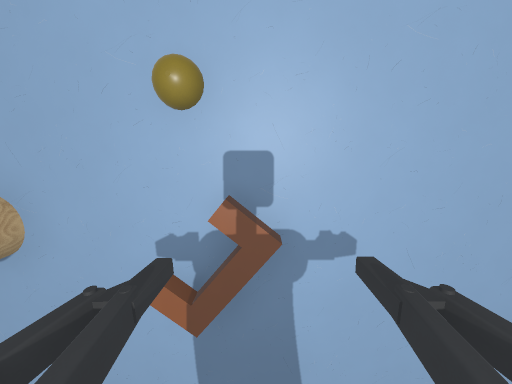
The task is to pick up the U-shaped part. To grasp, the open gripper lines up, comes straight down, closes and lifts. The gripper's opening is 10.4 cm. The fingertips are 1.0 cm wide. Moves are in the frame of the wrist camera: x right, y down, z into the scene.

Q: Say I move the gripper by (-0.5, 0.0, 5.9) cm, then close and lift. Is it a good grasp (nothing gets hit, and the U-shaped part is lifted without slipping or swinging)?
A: Yes.

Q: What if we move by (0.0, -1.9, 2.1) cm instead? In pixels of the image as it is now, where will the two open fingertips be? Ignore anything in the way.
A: (186, 227) and (339, 225)

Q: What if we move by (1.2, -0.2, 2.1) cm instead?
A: (204, 251) and (357, 249)
